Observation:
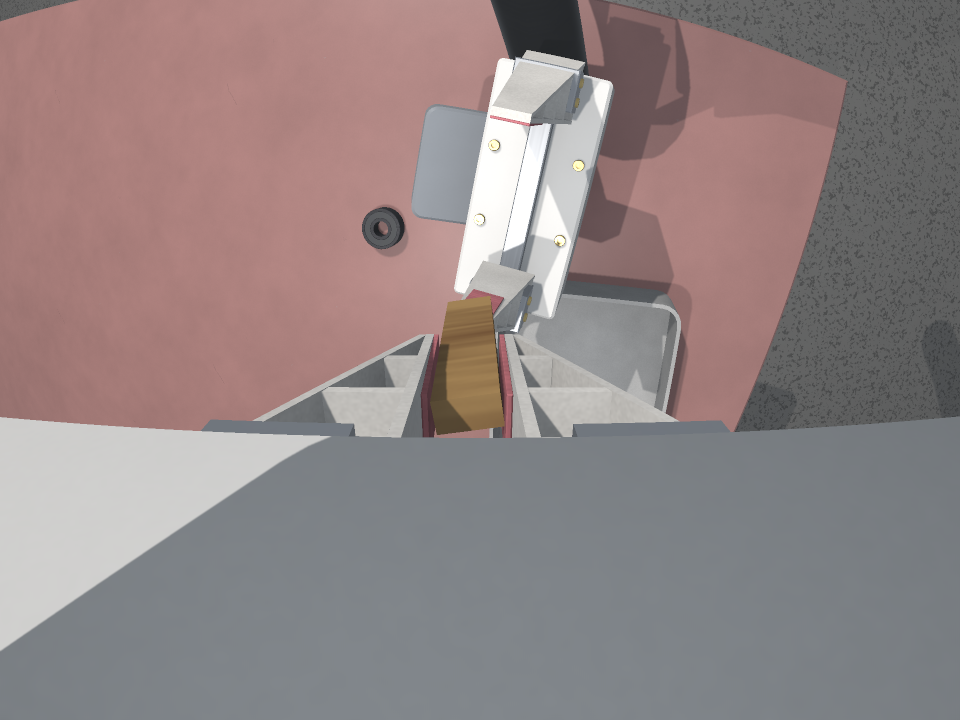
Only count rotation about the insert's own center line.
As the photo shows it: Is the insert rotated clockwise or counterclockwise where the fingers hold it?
Counterclockwise
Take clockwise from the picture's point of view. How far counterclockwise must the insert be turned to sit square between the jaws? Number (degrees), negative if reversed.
-8
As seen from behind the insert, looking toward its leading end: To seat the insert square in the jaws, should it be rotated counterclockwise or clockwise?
Clockwise
